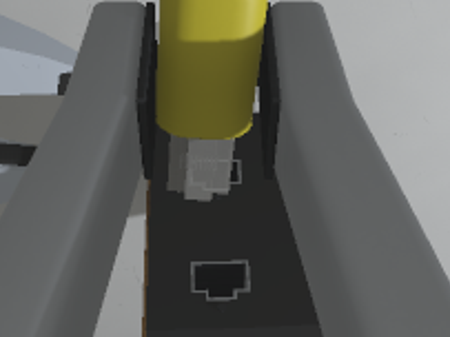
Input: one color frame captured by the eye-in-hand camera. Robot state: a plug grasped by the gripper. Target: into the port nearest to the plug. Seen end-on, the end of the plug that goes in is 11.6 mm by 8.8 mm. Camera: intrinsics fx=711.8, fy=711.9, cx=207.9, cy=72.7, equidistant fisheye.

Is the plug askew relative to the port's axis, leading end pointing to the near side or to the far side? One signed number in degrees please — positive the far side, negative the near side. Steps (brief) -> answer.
If it were straight, the plug would be seen about 41° from end-on
It's seen about 49° from end-on
Its rear end leans 49 - 41 = 8° to the far side, so its leading end points to the near side
Answer: -8
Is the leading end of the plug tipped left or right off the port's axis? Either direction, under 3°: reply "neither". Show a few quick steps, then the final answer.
Leading end at (197, 181)
30 mm back along its center line: (209, 49)
If it were straight, that would be at (195, 62)
The difference has a component of 13.6 px right
At about 5.93 px/mm, that's 13.6 / 5.93 = 2.3 mm
Its rear end leans asin(2.3 / 30) = 4° that way, so its leading end points left
Answer: Left
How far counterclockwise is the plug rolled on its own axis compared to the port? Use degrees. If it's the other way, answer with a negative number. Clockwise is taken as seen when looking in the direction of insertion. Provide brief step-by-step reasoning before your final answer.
Across its leading end, its midline runs from (168, 180) to (227, 183)
Matched to the port, that would run from (168, 180) to (227, 182)
So it's rolled about 2° clockwise
Answer: -2
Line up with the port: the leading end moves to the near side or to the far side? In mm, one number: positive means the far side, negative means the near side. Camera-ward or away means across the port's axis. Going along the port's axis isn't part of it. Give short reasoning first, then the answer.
Leading end at (197, 181), port at (220, 276)
Gap along the axis ≈ 37.1 mm
Pushed straight in, it lands at (199, 284)
Its miss has a component of 8.2 px to the near side
Scale that way ≈ 3.52 px/mm
Offset = 8.2 / 3.52 = 2.3 mm
Answer: +2.3
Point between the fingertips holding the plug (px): (208, 42)
